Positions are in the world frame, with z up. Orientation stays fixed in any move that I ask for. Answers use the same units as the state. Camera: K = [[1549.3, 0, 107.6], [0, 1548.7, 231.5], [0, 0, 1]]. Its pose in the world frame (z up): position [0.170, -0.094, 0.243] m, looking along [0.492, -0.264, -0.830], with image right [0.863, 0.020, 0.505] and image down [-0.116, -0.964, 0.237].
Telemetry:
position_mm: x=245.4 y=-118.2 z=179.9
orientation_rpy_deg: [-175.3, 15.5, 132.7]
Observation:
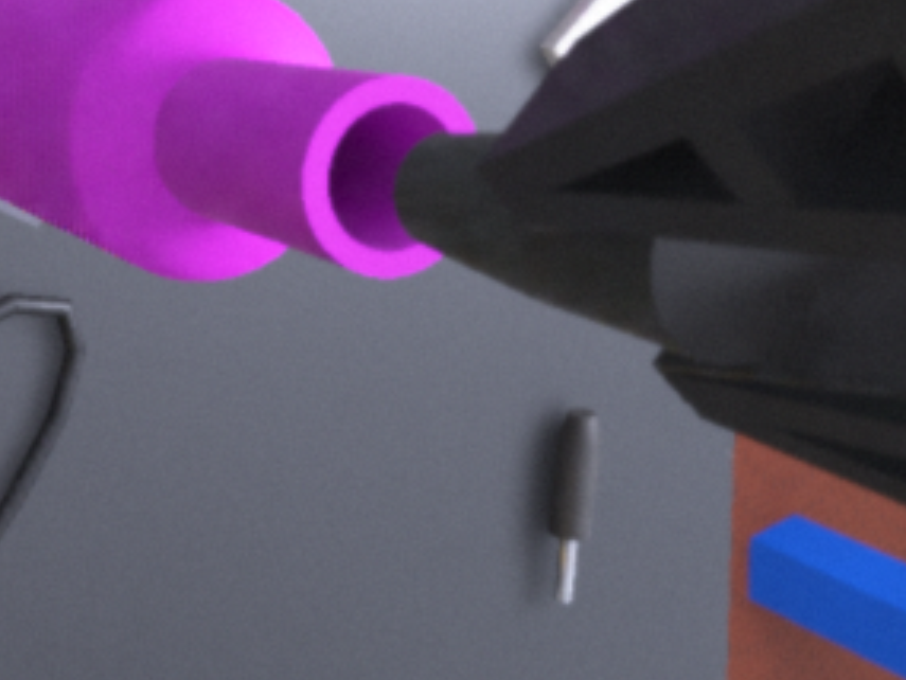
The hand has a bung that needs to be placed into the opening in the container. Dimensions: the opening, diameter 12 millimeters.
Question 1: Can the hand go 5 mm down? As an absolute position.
x=245.4 y=-118.2 z=174.9
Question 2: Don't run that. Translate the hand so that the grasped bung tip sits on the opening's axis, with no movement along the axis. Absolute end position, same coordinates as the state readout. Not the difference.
x=245.4 y=-118.1 z=179.9
